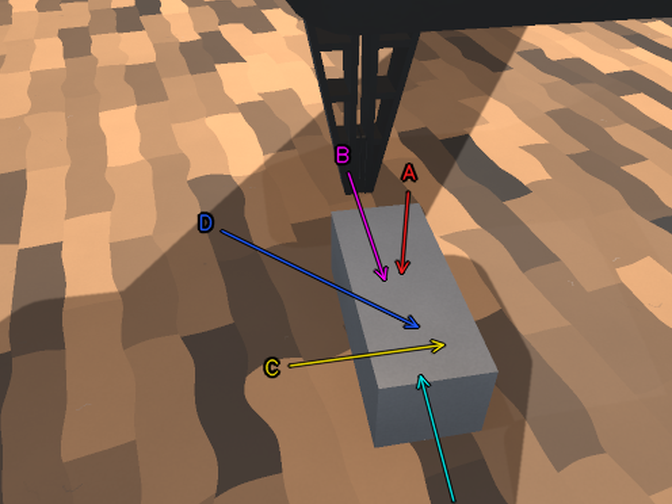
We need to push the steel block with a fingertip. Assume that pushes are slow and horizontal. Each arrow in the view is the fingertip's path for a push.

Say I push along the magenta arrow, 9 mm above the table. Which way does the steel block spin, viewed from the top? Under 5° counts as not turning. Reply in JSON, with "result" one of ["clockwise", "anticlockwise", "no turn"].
{"result": "no turn"}
